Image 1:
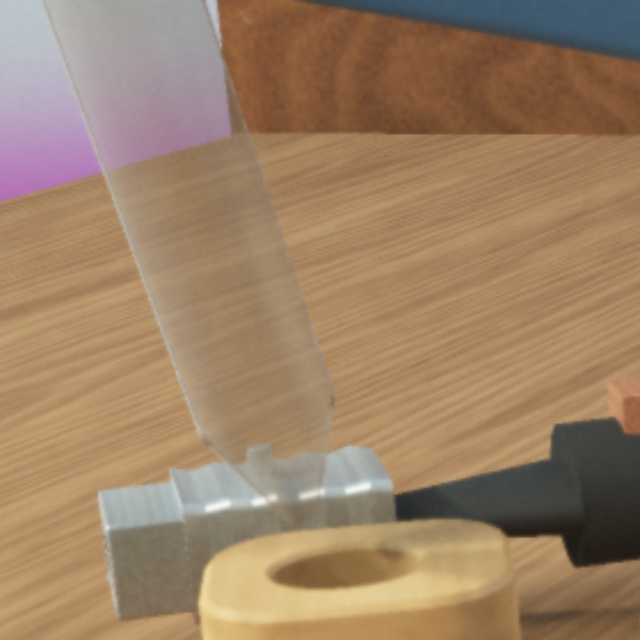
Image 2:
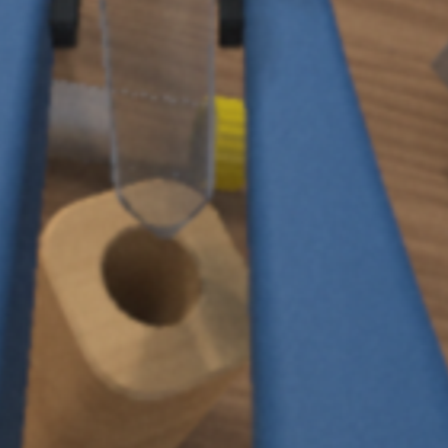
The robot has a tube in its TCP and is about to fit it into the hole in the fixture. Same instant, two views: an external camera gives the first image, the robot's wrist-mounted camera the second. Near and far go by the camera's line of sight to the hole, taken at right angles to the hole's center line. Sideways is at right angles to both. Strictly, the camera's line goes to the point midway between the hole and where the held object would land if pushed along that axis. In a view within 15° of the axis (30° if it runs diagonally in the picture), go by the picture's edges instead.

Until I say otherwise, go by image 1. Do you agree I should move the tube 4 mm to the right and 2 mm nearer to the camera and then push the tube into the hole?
Not yet. Tilt the tube's top 11 deg to the right and 18 deg further from the camera, pivoting on its tip. Then make that move, and guide it straight in.
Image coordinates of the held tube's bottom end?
(301, 512)
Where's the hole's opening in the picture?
(347, 565)
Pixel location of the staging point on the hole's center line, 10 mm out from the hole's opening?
(336, 460)
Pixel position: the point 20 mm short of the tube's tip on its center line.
(238, 330)
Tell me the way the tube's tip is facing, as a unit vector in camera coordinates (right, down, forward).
[0.19, 0.79, 0.58]
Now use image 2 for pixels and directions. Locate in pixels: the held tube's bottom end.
(166, 228)
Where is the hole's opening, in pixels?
(153, 275)
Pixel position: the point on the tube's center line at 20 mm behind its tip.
(162, 142)
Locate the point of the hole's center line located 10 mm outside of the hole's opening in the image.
(179, 238)
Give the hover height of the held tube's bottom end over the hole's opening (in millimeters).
5
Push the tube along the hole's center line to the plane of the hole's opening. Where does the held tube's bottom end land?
(154, 246)
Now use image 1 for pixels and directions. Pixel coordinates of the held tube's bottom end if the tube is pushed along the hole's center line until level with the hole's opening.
(307, 562)
